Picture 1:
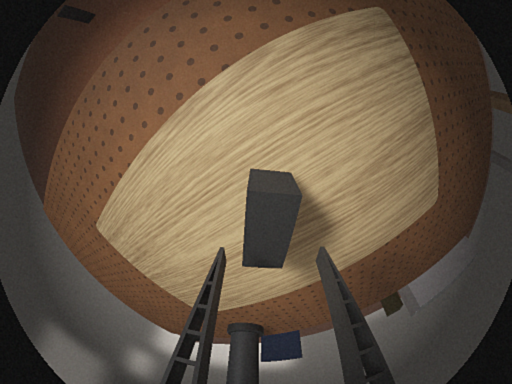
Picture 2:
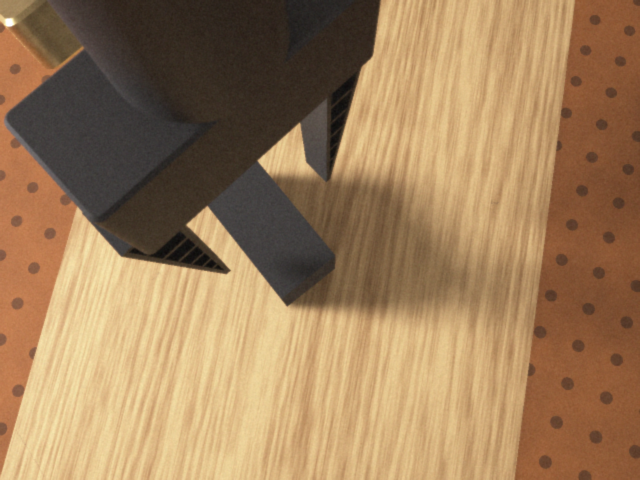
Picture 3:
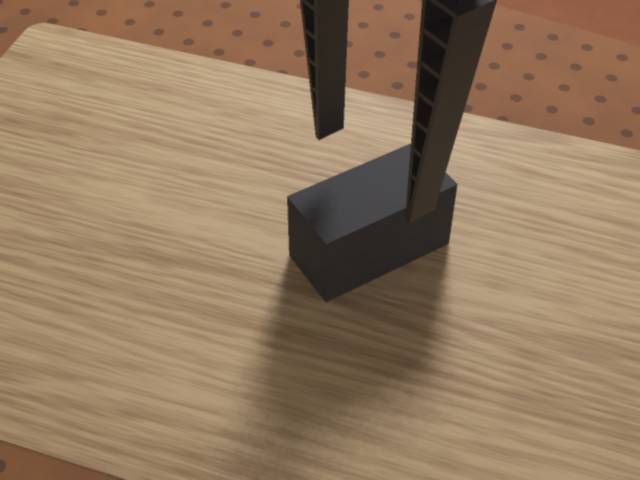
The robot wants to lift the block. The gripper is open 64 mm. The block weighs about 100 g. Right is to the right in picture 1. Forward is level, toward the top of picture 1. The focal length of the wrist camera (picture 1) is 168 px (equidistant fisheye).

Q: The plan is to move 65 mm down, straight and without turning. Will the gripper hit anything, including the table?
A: Yes.
